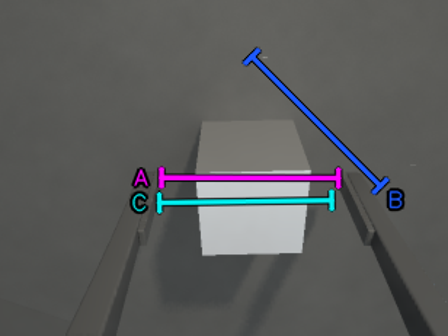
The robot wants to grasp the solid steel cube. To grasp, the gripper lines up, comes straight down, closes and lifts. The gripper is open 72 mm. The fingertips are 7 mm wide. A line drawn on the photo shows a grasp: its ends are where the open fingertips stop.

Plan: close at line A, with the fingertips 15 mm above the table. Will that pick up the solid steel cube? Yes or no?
Yes
